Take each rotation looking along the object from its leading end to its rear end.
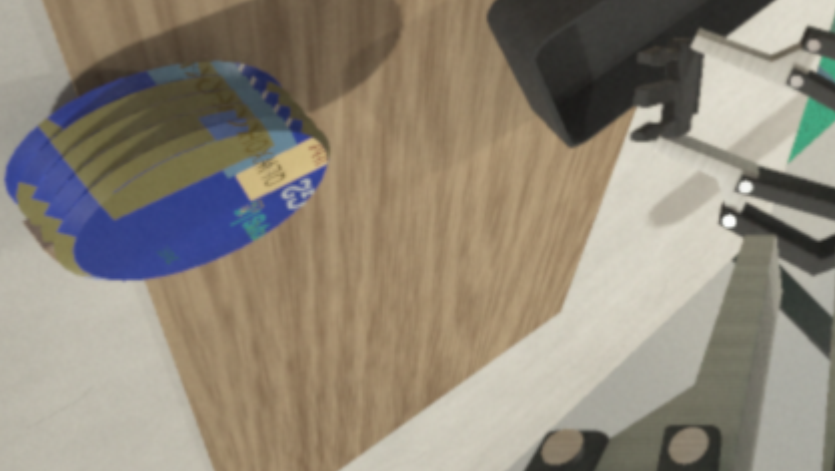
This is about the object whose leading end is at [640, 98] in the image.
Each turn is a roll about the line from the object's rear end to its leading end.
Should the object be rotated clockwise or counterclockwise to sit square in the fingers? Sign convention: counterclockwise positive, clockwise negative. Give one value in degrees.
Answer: -19

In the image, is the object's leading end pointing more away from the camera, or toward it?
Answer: toward

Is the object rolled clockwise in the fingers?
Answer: no
